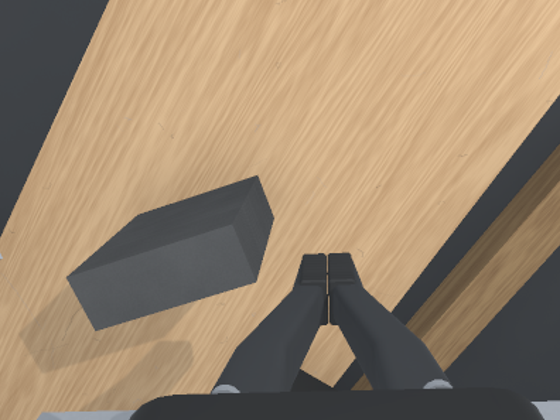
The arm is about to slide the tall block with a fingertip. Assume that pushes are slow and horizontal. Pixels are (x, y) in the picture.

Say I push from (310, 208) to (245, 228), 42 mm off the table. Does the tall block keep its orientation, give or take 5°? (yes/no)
yes
